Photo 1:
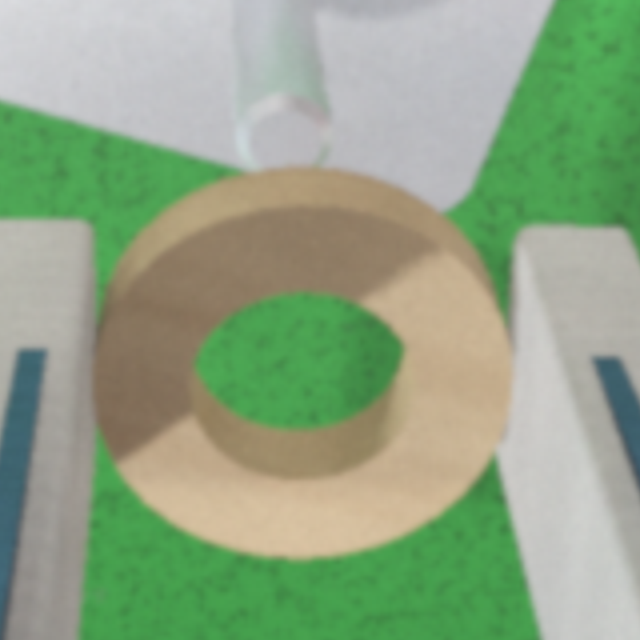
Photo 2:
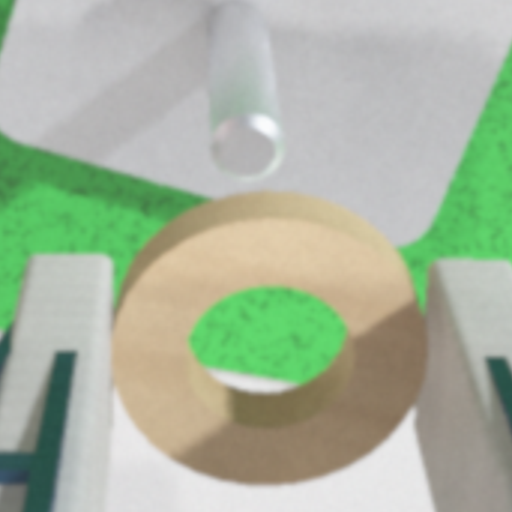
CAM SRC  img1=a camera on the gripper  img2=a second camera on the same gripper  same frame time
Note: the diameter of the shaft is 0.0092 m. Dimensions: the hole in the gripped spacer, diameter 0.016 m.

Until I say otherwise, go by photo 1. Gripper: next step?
It's lined up and straight, so push it straight on.
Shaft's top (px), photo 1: (285, 143)
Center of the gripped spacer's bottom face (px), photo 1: (298, 341)
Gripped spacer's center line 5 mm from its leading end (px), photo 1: (302, 384)
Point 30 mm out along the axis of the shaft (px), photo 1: (303, 341)
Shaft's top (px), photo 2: (247, 152)
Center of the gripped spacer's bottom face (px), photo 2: (266, 323)
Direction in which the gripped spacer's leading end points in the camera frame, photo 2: [-0.01, -0.33, 0.95]
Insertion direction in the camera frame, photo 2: [-0.01, -0.33, 0.95]
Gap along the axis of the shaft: 33 mm
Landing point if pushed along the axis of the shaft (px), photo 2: (251, 165)
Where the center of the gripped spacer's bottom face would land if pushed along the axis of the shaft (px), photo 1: (279, 125)
